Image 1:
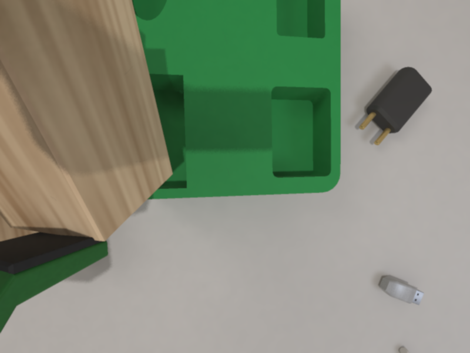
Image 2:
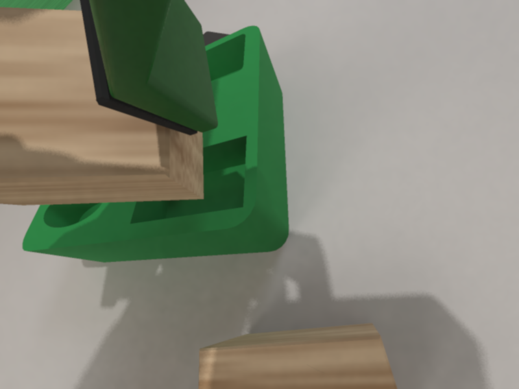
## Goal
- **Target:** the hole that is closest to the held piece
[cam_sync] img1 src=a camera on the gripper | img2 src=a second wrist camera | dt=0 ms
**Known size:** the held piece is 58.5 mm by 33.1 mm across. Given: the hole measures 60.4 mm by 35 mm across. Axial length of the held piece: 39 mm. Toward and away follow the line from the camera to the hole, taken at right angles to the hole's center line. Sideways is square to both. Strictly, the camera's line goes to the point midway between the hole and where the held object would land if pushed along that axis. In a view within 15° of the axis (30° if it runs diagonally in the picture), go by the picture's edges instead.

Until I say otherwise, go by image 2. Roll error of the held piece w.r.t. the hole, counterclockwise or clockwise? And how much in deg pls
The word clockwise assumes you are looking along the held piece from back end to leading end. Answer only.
Counterclockwise, 1°
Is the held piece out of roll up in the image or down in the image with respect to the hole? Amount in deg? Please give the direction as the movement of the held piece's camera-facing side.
Up, 1°
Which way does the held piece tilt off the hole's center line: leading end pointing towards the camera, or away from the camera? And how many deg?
Away, 33°
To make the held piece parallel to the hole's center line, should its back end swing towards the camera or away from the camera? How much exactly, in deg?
Away, 33°
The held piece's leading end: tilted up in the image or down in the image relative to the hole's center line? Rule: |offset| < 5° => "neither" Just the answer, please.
neither
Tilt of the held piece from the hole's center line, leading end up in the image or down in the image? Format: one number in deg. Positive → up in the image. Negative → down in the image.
+1
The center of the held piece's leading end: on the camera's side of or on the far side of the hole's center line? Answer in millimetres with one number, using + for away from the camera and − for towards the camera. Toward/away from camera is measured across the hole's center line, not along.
+2.5
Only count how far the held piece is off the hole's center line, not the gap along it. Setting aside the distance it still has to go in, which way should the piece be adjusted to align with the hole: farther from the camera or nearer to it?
Nearer
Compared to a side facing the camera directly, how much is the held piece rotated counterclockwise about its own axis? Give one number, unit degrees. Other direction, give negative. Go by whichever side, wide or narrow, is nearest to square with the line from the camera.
+31
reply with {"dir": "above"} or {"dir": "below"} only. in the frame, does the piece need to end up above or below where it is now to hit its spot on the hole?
{"dir": "above"}
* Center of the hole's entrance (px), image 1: (151, 132)
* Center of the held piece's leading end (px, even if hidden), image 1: (117, 102)
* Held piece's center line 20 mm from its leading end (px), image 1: (68, 113)
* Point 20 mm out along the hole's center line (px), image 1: (136, 123)
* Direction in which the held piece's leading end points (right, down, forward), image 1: [0.21, -0.49, 0.85]
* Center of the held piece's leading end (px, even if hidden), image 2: (119, 155)
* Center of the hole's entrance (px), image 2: (186, 181)
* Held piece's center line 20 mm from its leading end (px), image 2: (77, 133)
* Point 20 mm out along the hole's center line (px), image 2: (152, 157)
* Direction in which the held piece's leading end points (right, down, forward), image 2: [-0.09, 0.11, 0.99]
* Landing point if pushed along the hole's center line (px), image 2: (175, 190)
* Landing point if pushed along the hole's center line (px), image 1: (143, 121)
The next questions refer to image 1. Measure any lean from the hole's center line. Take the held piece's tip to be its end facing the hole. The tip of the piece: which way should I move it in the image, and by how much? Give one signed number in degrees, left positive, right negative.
18°
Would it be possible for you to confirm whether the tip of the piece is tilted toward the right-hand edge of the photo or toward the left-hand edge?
It is tilted toward the right-hand edge.
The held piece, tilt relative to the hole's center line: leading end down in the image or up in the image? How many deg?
Up, 27°
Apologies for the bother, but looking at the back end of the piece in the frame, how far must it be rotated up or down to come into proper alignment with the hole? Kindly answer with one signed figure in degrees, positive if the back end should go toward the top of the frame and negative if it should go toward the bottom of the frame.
+27°
